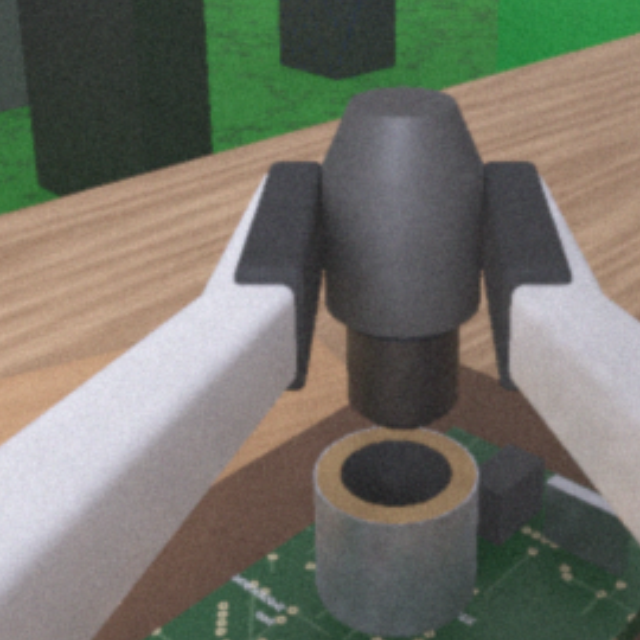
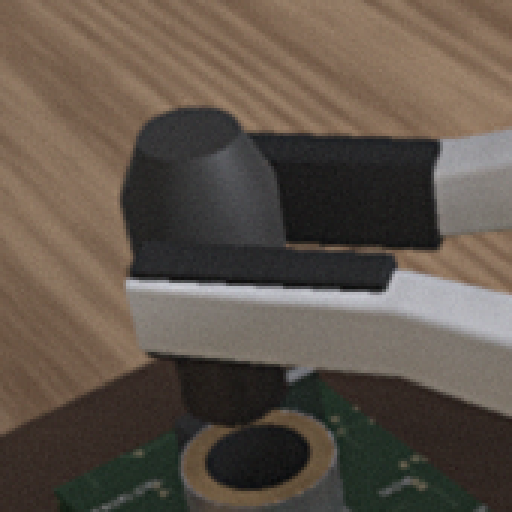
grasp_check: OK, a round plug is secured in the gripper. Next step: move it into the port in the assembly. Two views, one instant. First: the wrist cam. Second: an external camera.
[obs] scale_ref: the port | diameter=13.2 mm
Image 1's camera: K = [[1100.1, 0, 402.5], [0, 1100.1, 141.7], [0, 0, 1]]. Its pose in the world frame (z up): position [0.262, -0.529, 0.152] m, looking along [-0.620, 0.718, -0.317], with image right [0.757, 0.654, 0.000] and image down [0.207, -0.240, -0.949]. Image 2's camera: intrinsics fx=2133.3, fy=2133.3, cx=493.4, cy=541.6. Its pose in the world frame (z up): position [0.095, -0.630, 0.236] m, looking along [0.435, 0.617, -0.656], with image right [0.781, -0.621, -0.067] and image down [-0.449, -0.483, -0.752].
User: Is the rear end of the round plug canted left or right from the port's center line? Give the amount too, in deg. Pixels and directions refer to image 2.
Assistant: 0°
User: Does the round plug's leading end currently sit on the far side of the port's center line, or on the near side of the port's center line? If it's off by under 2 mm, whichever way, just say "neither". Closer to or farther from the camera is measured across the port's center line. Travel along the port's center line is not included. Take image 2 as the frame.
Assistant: neither
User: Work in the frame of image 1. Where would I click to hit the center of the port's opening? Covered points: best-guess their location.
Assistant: [396, 472]
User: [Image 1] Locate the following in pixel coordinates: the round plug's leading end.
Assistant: [402, 408]
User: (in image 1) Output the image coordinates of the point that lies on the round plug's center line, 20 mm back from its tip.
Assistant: [402, 250]
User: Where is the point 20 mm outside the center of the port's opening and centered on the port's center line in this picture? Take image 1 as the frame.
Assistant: [395, 318]
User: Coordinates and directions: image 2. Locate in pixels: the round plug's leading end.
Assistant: [237, 403]
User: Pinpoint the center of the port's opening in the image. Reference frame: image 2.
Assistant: [258, 456]
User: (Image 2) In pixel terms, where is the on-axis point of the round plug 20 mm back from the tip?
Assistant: [211, 264]
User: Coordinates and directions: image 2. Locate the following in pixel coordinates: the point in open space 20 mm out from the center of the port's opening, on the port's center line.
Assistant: [234, 322]
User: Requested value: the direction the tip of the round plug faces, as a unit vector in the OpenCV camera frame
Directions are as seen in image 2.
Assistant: [0.07, 0.75, 0.66]
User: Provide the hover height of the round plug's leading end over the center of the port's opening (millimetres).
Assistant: 7.4 mm
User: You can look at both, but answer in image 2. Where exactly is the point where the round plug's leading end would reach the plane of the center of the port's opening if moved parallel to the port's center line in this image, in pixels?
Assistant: [246, 451]
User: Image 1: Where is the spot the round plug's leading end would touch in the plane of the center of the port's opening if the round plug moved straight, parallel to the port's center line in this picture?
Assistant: [402, 463]
